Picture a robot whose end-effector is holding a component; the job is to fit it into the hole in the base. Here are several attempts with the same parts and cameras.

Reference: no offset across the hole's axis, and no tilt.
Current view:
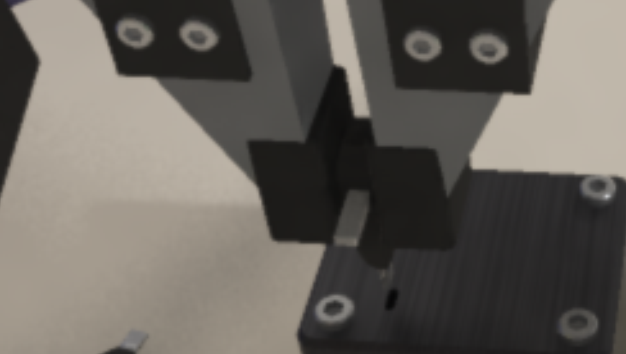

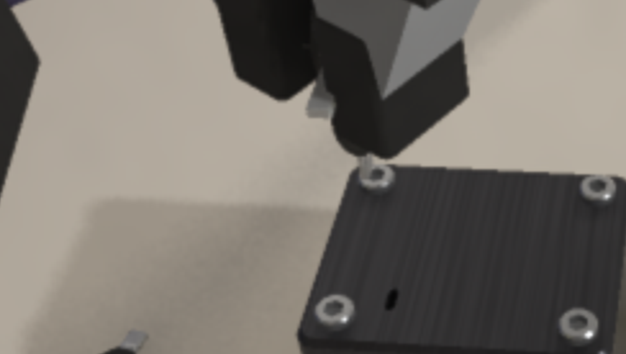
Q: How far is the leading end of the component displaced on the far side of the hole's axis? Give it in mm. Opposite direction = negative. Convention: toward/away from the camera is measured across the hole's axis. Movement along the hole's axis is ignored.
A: 0.0
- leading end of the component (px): (367, 171)
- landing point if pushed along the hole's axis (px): (391, 298)
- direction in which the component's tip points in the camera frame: [0.02, 0.76, 0.65]
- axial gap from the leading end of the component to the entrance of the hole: 27.6 mm

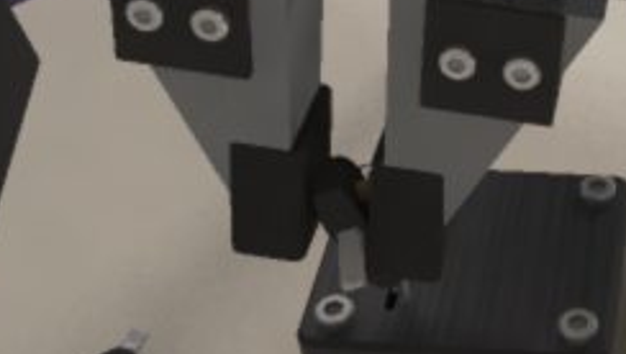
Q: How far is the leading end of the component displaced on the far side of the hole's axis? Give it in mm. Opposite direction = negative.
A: -1.3
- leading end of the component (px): (405, 292)
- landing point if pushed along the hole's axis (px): (406, 301)
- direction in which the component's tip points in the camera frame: [0.23, 0.63, 0.74]
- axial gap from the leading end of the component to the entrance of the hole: 2.1 mm

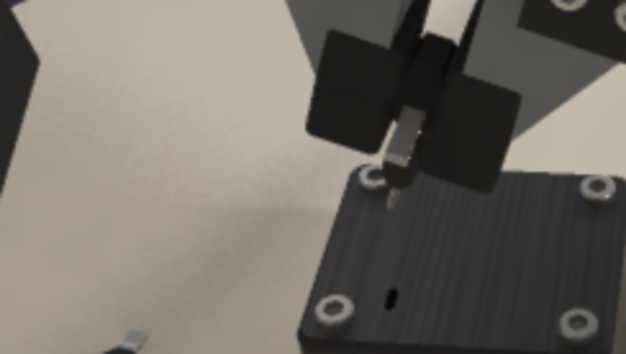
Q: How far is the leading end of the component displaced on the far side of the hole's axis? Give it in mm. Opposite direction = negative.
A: 0.6
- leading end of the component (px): (393, 200)
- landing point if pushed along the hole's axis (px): (409, 292)
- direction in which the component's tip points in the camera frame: [-0.29, 0.69, 0.66]
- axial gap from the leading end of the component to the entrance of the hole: 20.3 mm

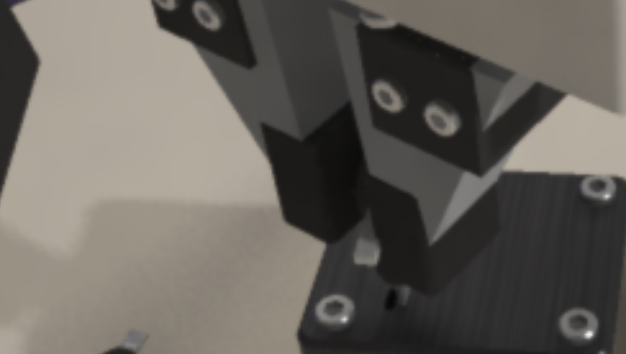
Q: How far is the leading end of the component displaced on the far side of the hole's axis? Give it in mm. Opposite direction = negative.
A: -0.7
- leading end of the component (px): (404, 296)
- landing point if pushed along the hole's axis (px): (404, 299)
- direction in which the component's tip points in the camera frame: [0.02, 0.76, 0.65]
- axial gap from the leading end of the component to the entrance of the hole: 0.6 mm

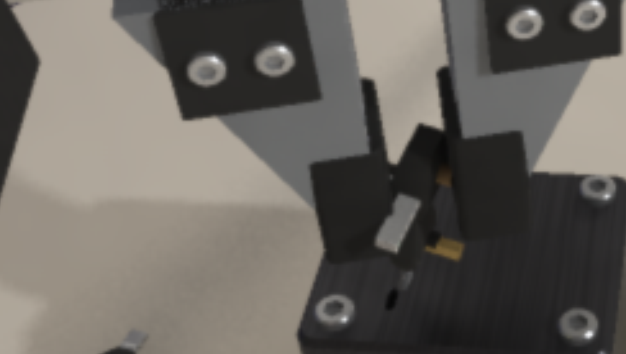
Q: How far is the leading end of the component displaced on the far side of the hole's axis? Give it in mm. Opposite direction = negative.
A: 0.1
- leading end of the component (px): (405, 281)
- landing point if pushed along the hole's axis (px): (408, 294)
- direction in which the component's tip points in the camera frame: [-0.19, 0.73, 0.66]
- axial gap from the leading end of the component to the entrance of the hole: 3.1 mm

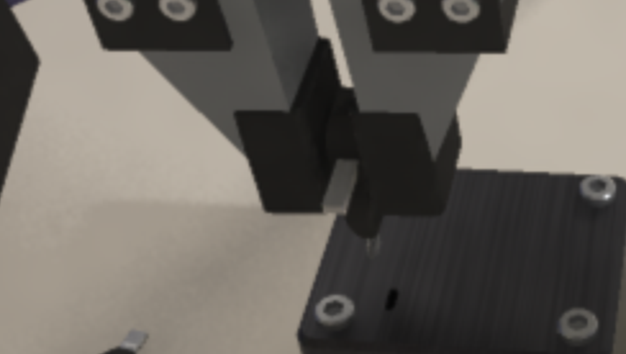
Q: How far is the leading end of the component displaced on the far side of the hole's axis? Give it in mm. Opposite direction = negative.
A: 5.1
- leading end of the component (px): (374, 250)
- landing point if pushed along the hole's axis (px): (379, 276)
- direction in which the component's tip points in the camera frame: [0.00, 0.75, 0.66]
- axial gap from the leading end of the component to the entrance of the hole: 5.9 mm
